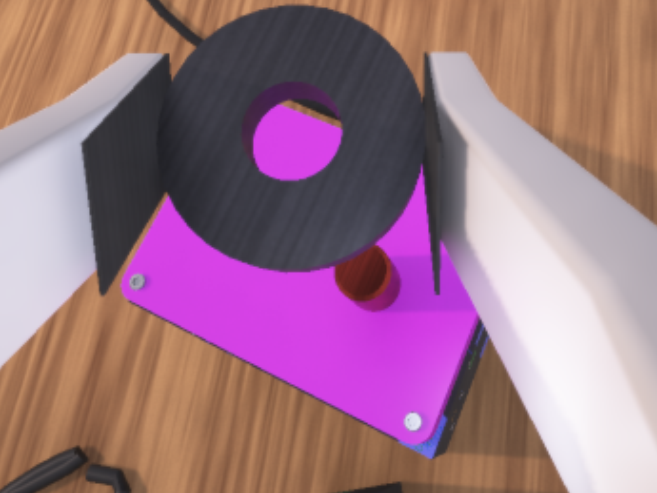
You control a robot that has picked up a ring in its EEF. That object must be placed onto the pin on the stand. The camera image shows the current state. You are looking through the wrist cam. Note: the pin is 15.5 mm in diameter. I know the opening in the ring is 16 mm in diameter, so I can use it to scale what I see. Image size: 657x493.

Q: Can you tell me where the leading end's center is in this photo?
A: [299, 143]

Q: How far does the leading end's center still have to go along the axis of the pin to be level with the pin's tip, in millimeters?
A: Unclear when looking along the axis: roughly 76 to 98 mm. A look from the side would settle it.

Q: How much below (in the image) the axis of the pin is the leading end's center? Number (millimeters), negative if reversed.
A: -6.7

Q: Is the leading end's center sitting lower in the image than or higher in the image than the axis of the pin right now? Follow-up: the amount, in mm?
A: 6.7 mm higher

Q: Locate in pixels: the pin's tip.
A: [361, 270]

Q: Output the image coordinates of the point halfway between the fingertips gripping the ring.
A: [298, 112]

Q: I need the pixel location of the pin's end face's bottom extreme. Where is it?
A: [361, 296]

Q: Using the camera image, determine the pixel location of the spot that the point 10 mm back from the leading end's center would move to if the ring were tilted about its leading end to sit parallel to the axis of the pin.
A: [284, 123]

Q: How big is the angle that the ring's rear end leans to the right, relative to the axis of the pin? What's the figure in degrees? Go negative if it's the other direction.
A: +8

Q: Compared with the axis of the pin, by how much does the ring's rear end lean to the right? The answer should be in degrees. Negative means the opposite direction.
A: +8

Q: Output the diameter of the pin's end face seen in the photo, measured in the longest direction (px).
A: 51

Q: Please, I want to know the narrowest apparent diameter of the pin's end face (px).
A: 48
